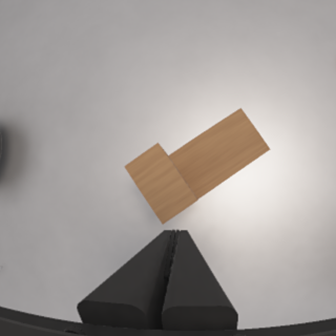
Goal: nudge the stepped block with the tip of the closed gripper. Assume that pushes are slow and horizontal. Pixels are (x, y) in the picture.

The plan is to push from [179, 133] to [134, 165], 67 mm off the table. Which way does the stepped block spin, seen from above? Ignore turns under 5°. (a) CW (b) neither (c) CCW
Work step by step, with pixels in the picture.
In the picture, it goes mostly left.
The center of mass is at [185, 173]. Projected to the push's height, it's at [182, 169].
The push's line passes above the center of mass.
Pushing left, above the center of mass, turns it counterclockwise.
Answer: c
